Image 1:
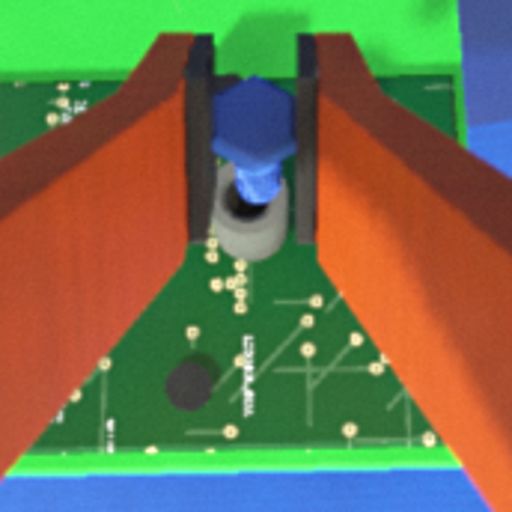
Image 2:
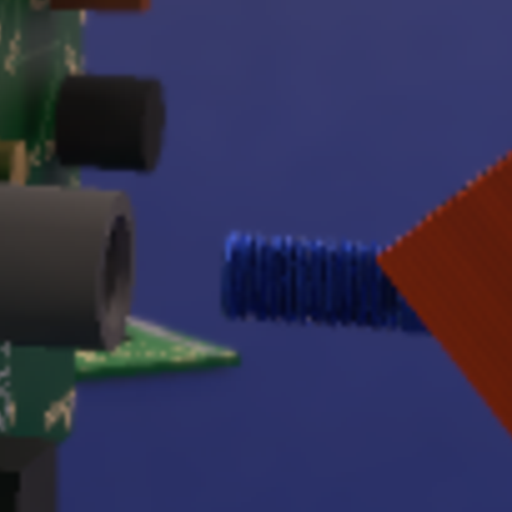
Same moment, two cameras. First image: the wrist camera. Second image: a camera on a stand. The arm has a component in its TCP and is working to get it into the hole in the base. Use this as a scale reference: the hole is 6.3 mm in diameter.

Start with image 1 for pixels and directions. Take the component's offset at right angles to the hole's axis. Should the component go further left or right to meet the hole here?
left
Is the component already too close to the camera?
Yes
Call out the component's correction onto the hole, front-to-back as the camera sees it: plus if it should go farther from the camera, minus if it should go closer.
+0.8 mm
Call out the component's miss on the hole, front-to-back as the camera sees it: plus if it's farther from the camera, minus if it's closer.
-0.8 mm
